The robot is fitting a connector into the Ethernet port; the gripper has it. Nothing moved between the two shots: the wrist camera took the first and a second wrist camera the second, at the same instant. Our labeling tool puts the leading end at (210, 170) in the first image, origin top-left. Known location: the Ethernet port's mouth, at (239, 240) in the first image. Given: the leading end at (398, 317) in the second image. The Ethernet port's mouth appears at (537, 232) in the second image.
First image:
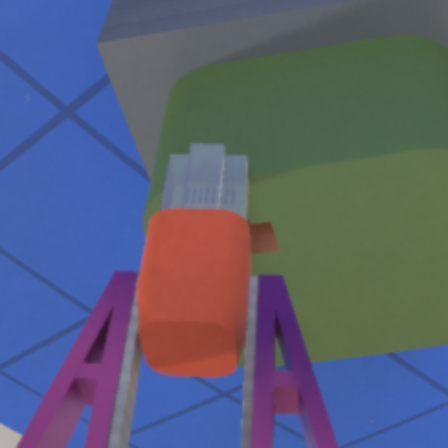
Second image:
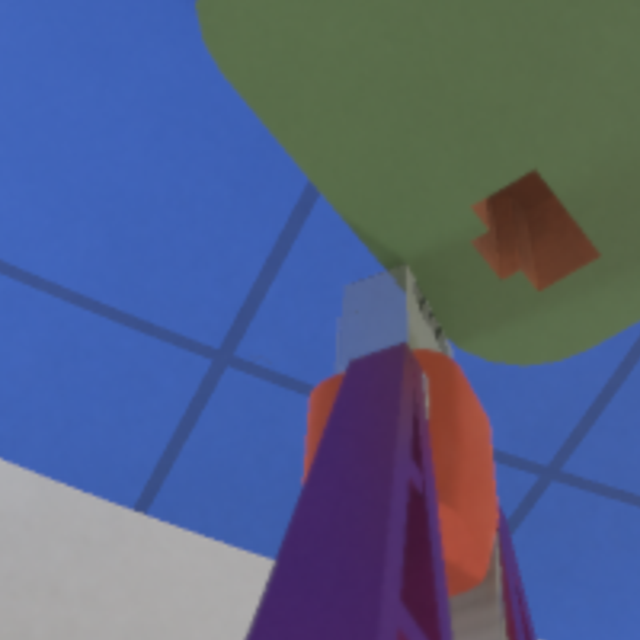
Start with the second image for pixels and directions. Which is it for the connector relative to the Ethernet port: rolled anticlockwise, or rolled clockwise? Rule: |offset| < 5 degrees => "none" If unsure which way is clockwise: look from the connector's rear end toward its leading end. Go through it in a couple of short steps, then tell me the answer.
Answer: Across its leading end, its midline runs from (358, 331) to (440, 302)
Matched to the Ethernet port, that would run from (362, 337) to (436, 296)
So it's rolled about 11° clockwise
Answer: Clockwise
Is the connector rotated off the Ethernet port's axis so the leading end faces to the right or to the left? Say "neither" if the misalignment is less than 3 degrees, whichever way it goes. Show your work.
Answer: Leading end at (398, 317)
10 mm back along its center line: (399, 379)
If it were straight, that would be at (399, 379)
The difference has a component of 0.1 px to the left
At about 10.8 px/mm, that's 0.1 / 10.8 = 0.0 mm
Its rear end leans asin(0.0 / 10) = 0° that way
Answer: neither
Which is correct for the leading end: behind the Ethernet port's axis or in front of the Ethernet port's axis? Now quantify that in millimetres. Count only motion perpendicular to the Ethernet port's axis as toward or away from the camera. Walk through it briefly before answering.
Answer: The second image: leading end at (398, 317), Ethernet port at (537, 232)
The first image: leading end at (210, 170), Ethernet port at (239, 240)
Let g be the gap along the axis, d the offset away from the second image's camera, and s the offset to the right in the second image
s ≈ -14.1 mm
In the second image it looks 6.1 mm out along the axis: 0.55 g + 0.83 d + 0.08 s = 6.1
In the first image it looks -10.5 mm out along the axis: 0.74 g - 0.15 d + 0.66 s = -10.5
Solving: g = 0.1 mm, d = 8.6 mm
Answer: 8.6 mm behind
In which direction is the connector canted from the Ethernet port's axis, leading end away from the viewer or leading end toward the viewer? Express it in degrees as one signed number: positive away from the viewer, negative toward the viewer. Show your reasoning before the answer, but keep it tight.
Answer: Leading end at (398, 317)
10 mm back along its center line: (399, 379)
If it were straight, that would be at (399, 379)
The difference has a component of 0.0 px away from the viewer
At about 8.28 px/mm, that's 0.0 / 8.28 = 0.0 mm
Its rear end leans asin(0.0 / 10) = 0° that way
Answer: 0
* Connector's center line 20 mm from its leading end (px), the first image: (198, 268)
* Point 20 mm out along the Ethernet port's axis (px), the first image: (232, 338)
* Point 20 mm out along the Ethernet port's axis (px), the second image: (559, 359)
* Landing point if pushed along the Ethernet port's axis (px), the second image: (398, 316)
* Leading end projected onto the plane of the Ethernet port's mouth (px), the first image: (210, 169)
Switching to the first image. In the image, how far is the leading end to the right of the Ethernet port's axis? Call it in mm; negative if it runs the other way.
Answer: -5.6
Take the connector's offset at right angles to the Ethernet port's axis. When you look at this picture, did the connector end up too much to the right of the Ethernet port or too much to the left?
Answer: left
